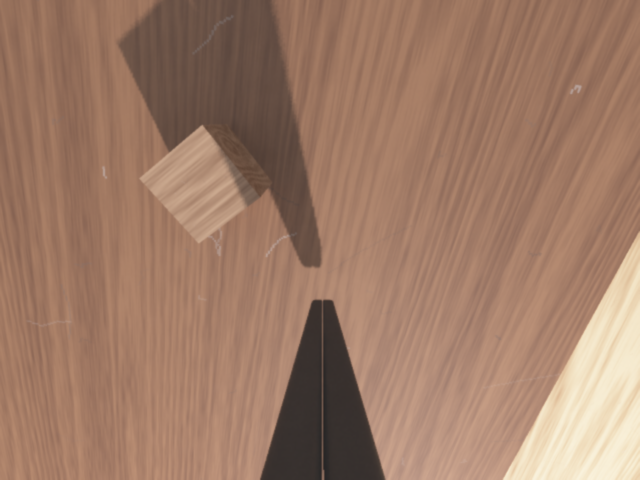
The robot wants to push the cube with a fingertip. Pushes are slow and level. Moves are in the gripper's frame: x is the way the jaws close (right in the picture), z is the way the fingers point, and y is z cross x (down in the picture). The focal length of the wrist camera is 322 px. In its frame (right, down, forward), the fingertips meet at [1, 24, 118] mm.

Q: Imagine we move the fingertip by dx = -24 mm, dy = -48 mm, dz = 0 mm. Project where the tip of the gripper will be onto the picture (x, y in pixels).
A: [245, 176]

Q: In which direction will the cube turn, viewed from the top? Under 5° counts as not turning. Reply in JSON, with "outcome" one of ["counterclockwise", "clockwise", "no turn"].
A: {"outcome": "counterclockwise"}

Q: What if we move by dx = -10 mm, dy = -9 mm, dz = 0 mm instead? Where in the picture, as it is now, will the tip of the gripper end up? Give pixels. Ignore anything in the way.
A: [295, 285]

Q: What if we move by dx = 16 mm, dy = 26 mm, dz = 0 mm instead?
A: [363, 363]

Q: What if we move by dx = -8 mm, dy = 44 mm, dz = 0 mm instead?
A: [302, 397]
